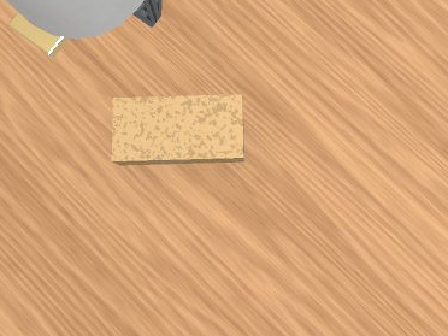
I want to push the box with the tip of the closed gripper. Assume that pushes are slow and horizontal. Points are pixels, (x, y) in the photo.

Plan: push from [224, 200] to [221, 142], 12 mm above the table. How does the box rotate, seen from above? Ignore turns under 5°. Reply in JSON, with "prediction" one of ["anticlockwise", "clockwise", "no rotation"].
{"prediction": "anticlockwise"}

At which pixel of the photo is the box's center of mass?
[179, 130]
